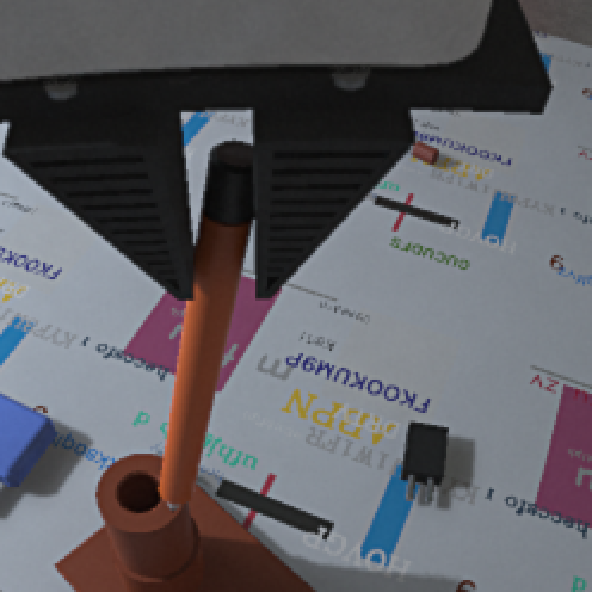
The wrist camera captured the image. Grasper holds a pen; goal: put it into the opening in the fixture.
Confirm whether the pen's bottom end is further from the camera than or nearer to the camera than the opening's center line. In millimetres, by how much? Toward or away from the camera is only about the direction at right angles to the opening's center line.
nearer, 9.6 mm
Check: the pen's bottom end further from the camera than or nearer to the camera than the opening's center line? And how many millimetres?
nearer, 9.6 mm
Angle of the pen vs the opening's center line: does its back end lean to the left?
no
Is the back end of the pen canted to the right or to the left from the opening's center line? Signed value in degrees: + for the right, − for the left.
10
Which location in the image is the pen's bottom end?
(172, 510)
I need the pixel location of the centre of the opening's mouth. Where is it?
(140, 491)
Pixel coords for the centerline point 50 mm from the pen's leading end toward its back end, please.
(190, 414)
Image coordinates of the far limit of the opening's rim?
(136, 473)
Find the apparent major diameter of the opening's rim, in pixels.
45 px
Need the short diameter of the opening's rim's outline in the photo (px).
39 px
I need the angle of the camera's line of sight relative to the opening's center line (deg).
29°
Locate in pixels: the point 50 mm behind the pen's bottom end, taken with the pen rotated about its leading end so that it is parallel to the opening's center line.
(153, 419)
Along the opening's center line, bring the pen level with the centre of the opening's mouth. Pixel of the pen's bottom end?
(173, 512)
